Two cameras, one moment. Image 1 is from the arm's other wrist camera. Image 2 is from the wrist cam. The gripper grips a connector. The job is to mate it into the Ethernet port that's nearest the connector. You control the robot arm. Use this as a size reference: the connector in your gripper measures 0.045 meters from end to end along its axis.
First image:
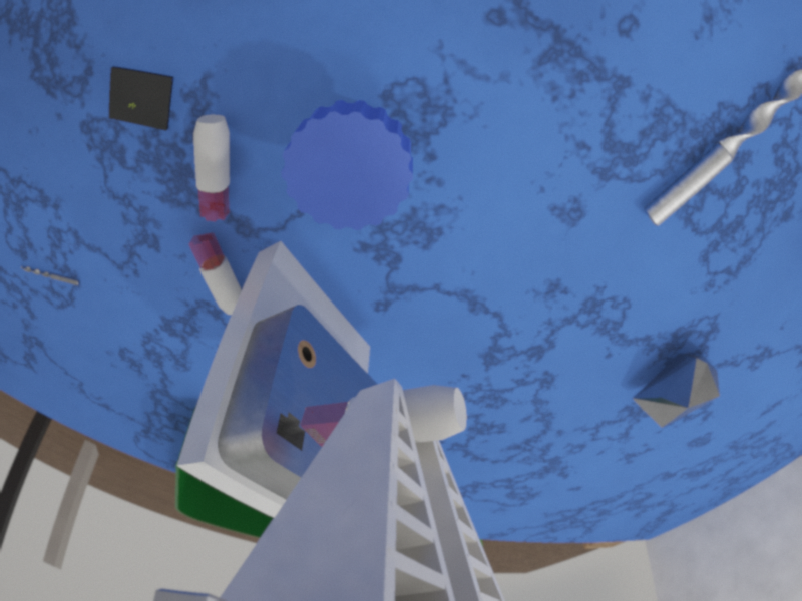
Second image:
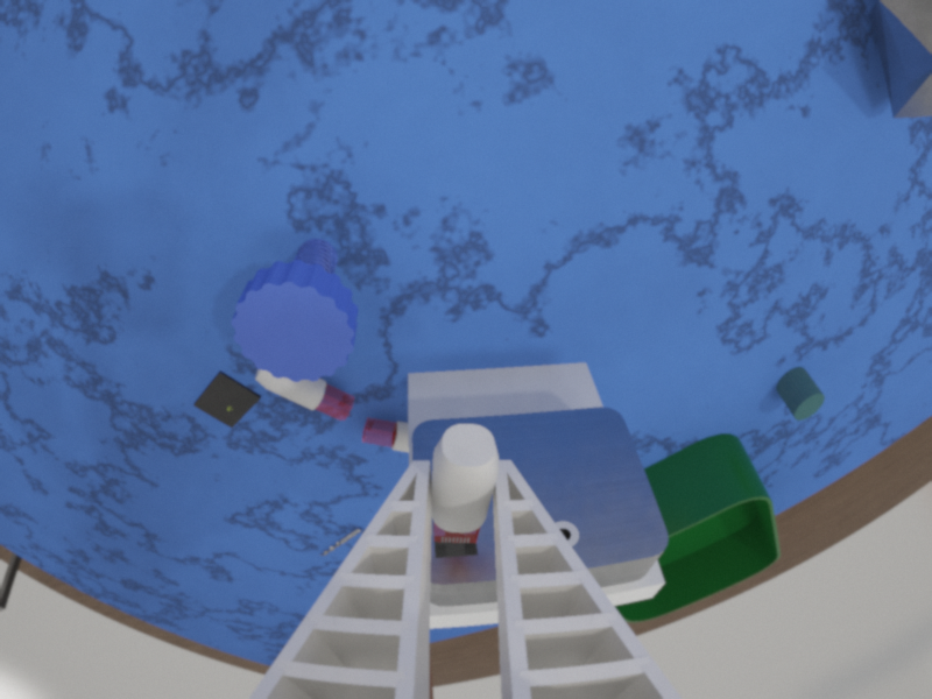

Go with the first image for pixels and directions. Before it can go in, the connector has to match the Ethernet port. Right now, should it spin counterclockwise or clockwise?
counterclockwise
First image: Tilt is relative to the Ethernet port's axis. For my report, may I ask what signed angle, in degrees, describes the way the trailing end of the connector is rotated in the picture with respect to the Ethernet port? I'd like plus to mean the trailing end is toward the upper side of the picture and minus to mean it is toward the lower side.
-7°
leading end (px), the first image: [312, 426]
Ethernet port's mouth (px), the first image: [291, 432]
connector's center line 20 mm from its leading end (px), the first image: [372, 420]
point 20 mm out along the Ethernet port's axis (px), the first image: [344, 419]
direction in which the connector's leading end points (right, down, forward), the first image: [-0.92, 0.23, 0.31]
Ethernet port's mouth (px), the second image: [455, 545]
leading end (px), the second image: [454, 532]
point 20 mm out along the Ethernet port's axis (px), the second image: [453, 512]
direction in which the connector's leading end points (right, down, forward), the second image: [-0.10, 0.71, 0.69]
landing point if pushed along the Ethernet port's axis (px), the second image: [455, 545]
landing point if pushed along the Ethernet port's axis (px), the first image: [291, 431]
